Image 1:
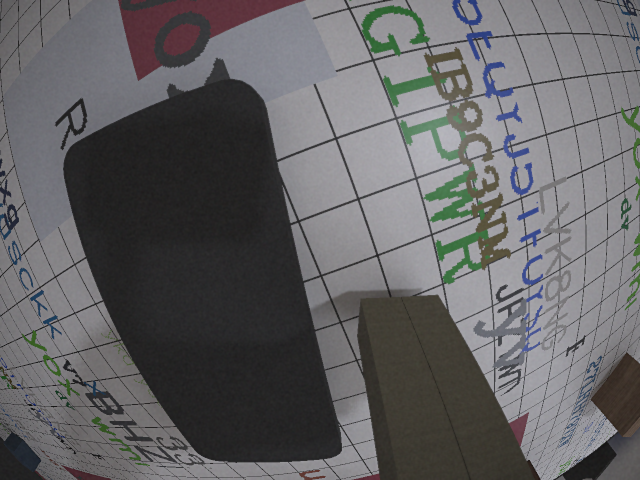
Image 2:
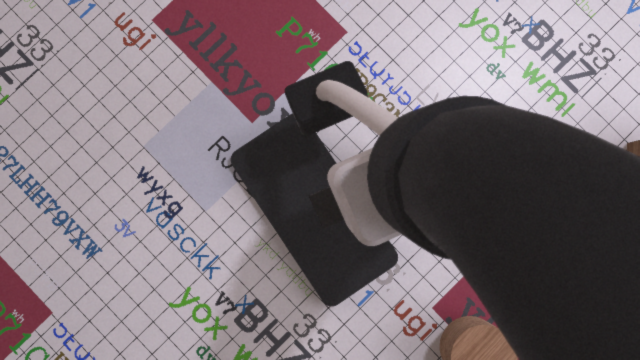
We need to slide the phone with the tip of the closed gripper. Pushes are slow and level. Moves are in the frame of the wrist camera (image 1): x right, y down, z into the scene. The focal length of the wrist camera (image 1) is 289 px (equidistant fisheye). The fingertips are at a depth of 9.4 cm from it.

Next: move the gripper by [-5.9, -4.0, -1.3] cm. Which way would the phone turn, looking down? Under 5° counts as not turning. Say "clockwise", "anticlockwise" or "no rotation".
anticlockwise

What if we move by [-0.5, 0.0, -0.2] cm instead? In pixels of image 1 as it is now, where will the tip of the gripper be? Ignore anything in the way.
[382, 315]
